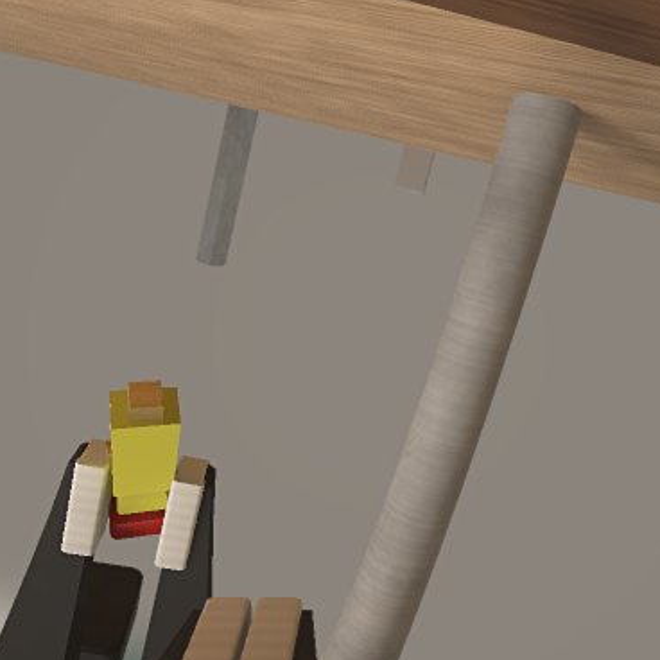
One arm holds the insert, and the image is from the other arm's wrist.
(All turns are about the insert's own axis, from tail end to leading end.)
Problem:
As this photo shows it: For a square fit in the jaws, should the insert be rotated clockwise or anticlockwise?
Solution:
Clockwise
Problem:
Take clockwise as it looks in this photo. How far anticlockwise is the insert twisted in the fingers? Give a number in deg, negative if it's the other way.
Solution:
+19
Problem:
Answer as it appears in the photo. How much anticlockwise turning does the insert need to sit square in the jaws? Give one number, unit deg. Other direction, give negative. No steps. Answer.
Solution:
-19
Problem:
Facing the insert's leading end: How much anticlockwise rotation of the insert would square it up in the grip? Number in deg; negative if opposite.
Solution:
-19
